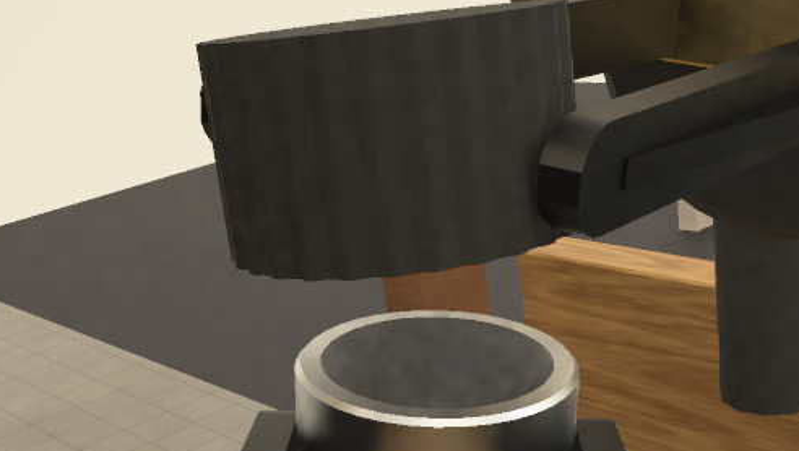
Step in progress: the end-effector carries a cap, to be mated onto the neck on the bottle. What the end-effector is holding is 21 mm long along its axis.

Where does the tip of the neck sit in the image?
[437, 358]
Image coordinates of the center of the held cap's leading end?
[408, 234]
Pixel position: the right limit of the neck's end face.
[573, 361]
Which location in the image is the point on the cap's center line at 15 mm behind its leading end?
[389, 80]
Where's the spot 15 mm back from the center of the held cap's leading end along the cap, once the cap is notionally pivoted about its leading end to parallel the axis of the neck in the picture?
[410, 81]
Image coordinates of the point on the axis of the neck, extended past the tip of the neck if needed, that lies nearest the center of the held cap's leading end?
[440, 243]
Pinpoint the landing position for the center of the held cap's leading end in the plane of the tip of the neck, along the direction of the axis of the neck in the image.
[406, 347]
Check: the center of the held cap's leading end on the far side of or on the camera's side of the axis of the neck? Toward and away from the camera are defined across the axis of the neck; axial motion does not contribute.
far side
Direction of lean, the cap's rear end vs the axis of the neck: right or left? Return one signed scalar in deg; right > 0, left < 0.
-8
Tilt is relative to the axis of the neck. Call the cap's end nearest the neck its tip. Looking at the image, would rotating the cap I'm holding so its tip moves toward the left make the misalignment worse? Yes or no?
No
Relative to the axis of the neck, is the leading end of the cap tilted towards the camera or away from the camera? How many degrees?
5° towards
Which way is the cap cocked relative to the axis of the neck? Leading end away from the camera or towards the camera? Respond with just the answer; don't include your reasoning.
towards
